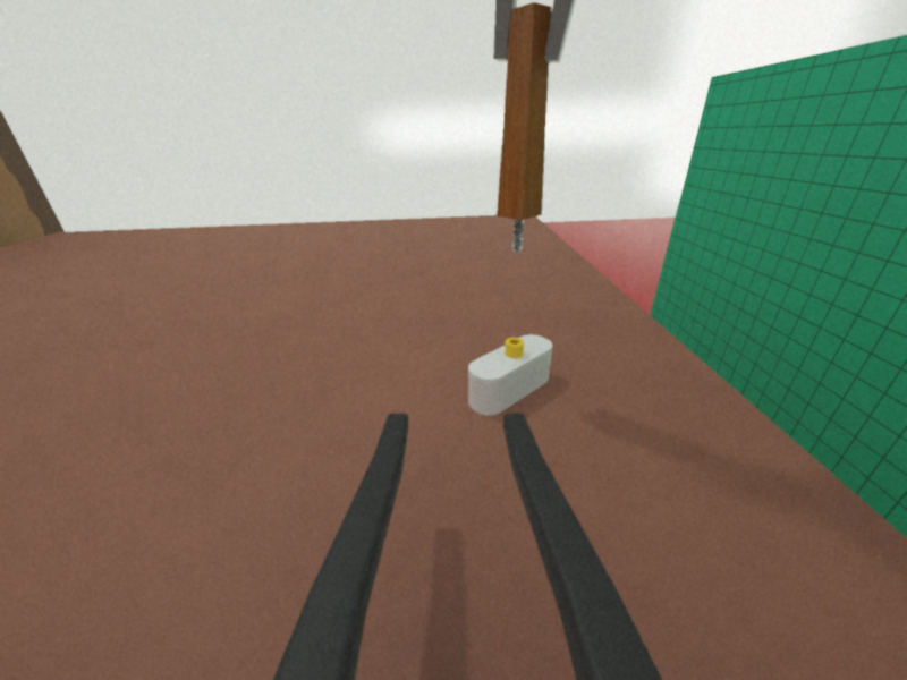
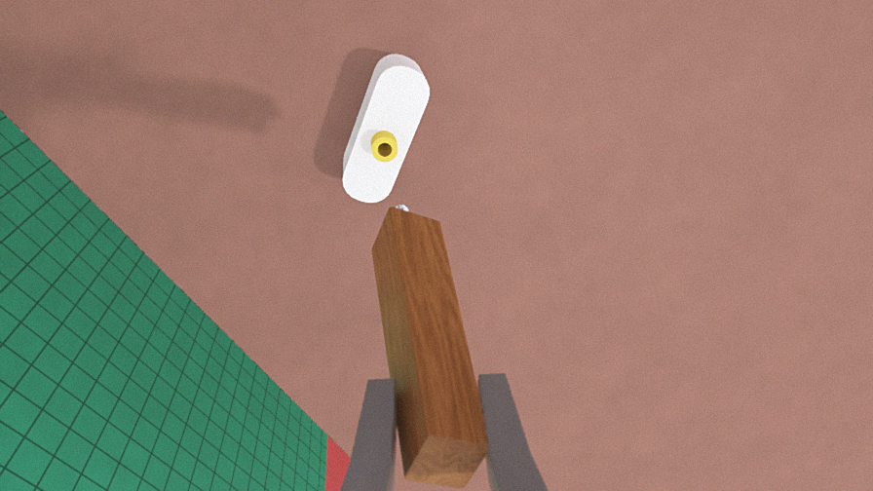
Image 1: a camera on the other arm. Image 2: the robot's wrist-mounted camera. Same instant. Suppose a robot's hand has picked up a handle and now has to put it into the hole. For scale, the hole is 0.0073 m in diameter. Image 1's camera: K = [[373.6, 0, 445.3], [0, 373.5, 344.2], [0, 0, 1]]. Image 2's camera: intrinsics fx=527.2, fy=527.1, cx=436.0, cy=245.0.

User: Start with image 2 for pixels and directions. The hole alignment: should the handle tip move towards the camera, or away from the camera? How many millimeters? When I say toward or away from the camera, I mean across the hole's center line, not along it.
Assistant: towards, 2 mm

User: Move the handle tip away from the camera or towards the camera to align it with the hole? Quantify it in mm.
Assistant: towards, 2 mm

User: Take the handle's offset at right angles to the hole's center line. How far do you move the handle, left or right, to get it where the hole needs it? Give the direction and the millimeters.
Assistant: 3 mm left

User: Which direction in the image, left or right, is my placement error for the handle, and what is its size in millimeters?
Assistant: Right, 3 mm
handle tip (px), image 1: x=517, y=250
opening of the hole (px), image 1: x=514, y=341
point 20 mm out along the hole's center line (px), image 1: x=516, y=316
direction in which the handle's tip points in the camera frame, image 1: [0.04, 0.87, 0.49]
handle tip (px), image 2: x=401, y=211
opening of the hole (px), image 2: x=384, y=149
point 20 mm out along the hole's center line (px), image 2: x=387, y=164
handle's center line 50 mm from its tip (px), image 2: x=414, y=281
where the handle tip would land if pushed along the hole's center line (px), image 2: x=390, y=153
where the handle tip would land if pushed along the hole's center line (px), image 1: x=511, y=339

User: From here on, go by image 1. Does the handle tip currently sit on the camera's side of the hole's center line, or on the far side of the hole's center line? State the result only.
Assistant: far side

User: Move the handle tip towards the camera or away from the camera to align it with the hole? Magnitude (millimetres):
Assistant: towards, 3 mm
